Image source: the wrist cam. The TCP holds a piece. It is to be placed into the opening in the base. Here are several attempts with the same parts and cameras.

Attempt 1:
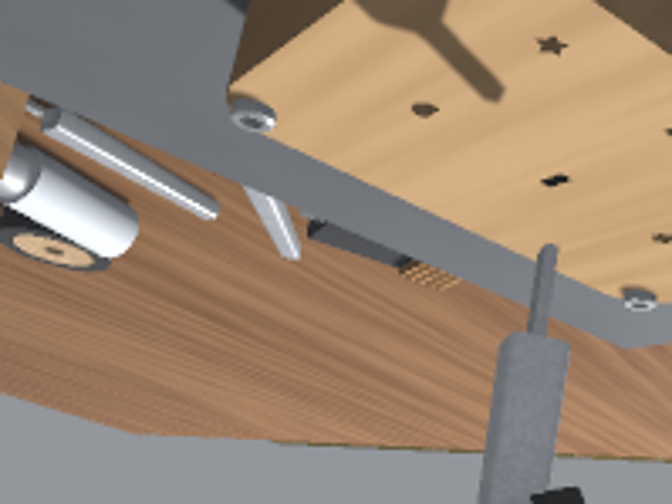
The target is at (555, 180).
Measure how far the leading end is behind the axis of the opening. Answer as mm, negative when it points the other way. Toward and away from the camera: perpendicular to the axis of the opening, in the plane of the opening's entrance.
-6.5

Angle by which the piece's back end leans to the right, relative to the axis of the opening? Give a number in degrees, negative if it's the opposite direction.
0

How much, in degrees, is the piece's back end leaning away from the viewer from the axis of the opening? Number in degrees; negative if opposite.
0

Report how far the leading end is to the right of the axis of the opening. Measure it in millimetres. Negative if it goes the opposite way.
0.4

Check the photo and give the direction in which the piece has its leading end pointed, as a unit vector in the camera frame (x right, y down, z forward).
[0.16, -0.95, 0.28]

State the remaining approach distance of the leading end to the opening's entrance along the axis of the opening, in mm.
13.5 mm

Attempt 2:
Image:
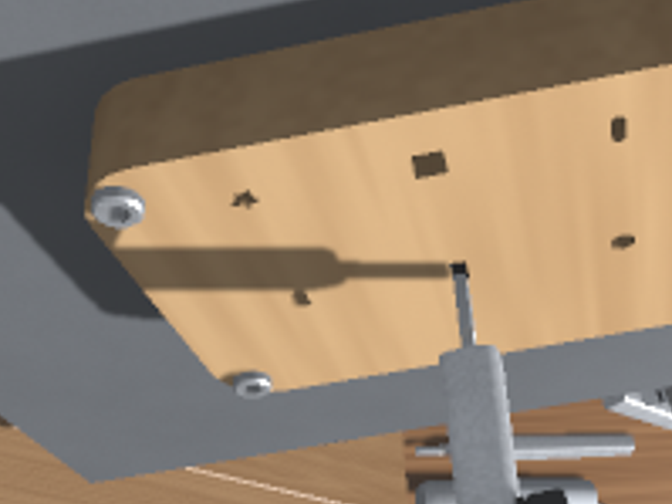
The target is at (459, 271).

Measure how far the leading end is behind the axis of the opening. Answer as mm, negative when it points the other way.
0.0

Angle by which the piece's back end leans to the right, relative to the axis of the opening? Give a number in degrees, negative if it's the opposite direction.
0

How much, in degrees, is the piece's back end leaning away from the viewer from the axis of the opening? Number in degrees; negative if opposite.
0

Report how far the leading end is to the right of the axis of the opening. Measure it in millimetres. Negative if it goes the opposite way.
0.0

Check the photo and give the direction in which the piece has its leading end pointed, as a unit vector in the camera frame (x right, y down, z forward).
[-0.11, -0.86, 0.50]

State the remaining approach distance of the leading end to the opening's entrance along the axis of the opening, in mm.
1.9 mm

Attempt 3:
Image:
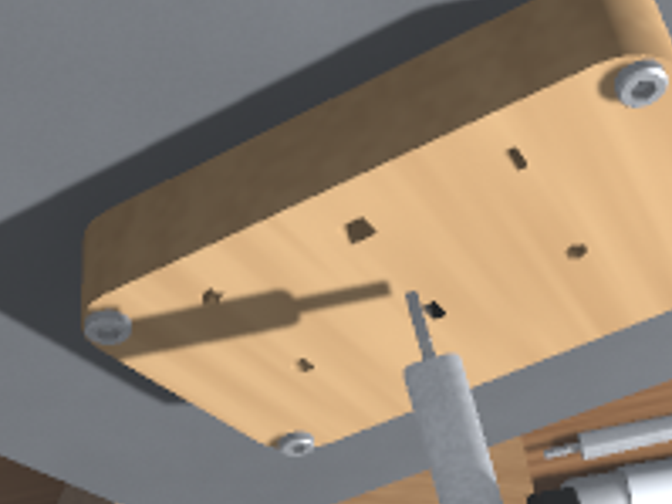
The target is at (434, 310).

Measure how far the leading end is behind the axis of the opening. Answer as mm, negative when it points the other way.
-8.5

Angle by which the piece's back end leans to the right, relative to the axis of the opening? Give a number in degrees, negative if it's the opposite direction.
4

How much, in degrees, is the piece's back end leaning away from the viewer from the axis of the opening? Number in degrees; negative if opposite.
-2

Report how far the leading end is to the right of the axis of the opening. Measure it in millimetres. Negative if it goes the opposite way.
-2.9

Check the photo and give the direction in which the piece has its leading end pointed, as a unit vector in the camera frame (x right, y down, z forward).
[-0.26, -0.80, 0.54]

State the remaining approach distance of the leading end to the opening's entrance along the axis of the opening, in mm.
3.0 mm

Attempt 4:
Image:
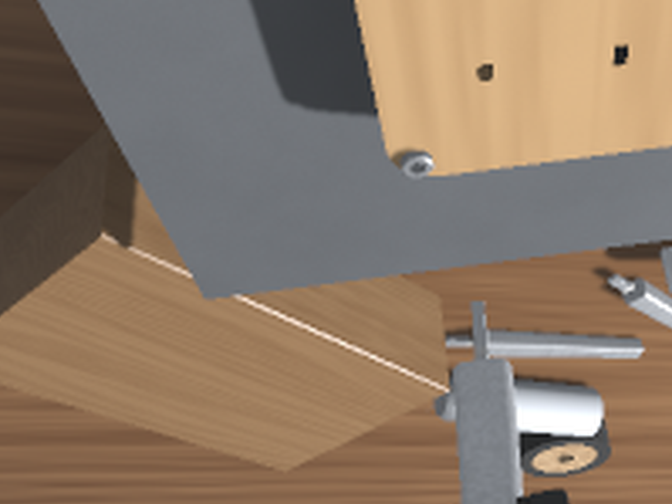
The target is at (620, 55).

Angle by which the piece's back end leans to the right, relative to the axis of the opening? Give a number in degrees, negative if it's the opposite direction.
-1

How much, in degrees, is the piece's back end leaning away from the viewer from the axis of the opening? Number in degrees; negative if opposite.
-11

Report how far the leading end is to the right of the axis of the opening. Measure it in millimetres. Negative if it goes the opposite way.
-30.9

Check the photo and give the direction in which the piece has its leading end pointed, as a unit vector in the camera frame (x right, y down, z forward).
[-0.05, -0.76, 0.65]

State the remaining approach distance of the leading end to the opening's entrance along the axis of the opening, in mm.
49.8 mm

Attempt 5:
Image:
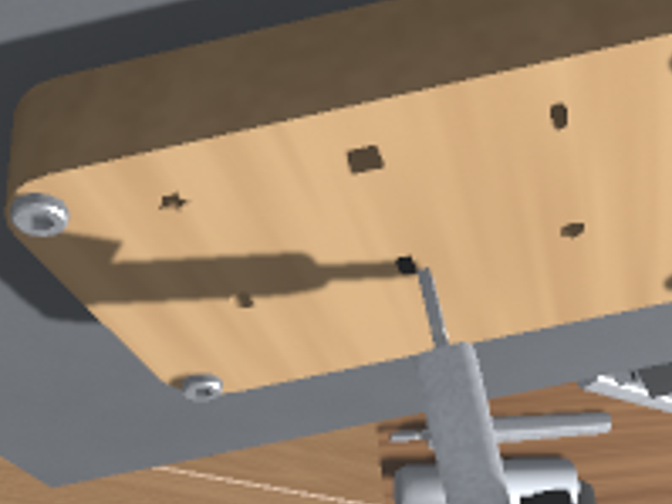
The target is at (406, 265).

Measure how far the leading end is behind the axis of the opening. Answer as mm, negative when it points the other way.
1.3

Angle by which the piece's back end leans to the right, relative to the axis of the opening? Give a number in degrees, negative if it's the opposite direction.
4

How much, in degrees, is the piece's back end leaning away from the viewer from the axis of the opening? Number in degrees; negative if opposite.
3

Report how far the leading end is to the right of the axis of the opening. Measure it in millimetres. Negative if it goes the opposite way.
2.5

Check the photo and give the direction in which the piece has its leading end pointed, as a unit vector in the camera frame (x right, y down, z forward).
[-0.22, -0.88, 0.43]

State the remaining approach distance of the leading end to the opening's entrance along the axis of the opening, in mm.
1.2 mm

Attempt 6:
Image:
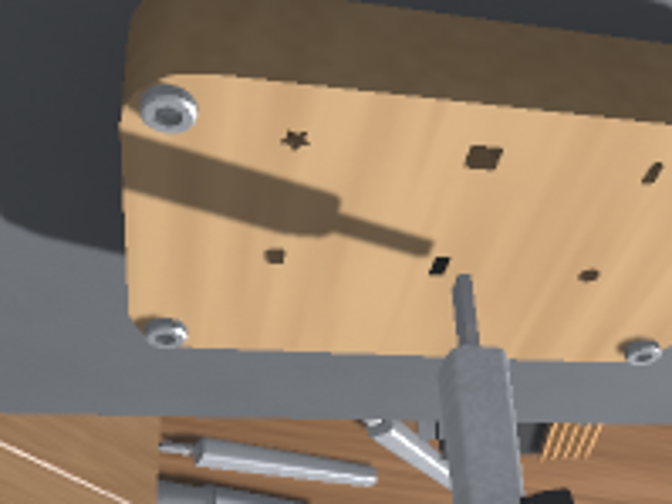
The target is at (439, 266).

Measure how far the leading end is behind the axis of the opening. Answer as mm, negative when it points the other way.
-1.5

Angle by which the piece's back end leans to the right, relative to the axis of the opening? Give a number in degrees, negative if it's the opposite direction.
0

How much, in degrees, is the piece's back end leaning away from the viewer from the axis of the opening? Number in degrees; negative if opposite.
0

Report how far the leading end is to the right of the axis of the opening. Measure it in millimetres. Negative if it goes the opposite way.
2.9

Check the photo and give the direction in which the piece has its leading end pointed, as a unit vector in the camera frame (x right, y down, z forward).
[-0.11, -0.86, 0.50]

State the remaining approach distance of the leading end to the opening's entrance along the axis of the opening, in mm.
4.2 mm

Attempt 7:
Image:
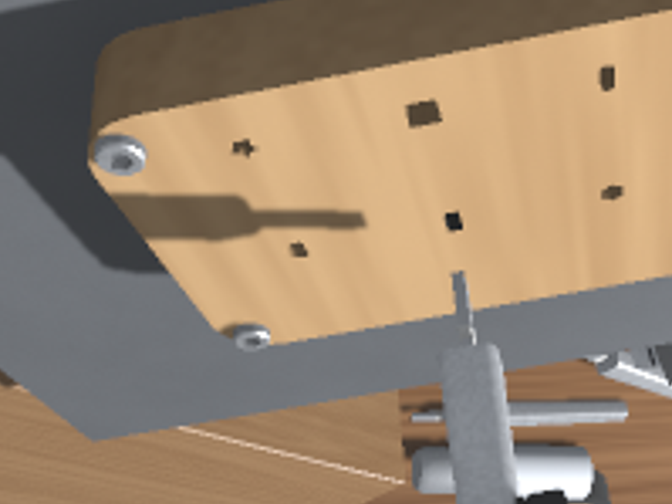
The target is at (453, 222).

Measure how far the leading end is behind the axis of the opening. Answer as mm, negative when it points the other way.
-0.2

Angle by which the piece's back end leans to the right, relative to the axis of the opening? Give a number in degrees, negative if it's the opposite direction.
0

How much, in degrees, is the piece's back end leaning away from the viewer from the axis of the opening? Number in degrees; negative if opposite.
0

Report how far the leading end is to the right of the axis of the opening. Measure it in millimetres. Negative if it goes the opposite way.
-0.2

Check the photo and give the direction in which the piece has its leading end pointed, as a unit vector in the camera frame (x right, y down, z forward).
[-0.11, -0.86, 0.49]

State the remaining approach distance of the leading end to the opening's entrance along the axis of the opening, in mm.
10.5 mm

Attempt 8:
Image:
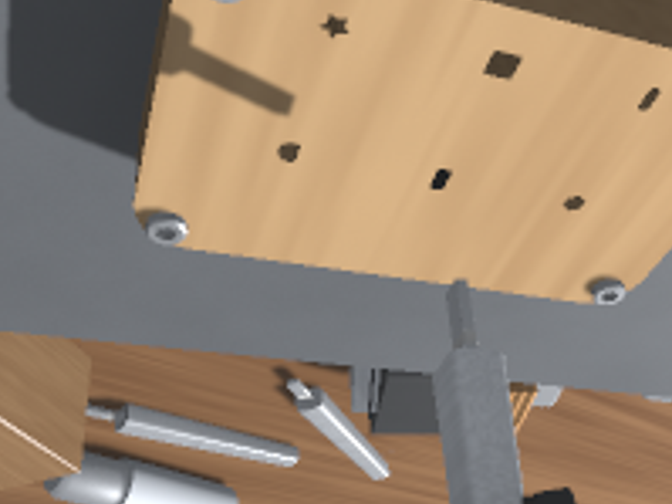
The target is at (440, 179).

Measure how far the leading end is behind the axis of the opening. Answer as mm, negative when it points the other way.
-0.1

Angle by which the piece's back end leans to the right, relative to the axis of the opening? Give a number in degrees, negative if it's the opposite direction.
0

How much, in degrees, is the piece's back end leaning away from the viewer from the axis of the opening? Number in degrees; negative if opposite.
0

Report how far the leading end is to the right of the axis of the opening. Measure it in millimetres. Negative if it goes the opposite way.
0.1

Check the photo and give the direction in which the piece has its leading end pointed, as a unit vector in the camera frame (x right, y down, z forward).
[-0.12, -0.84, 0.53]

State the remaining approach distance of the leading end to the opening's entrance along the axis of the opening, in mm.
21.1 mm
